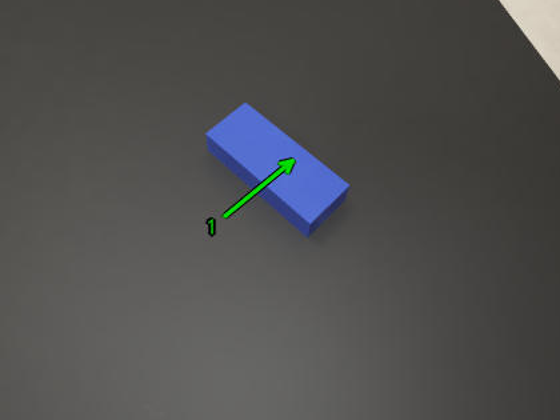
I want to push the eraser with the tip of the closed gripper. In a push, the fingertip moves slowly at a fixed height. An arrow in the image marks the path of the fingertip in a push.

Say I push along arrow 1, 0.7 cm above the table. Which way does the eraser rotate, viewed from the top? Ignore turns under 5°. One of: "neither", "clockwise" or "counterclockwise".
counterclockwise
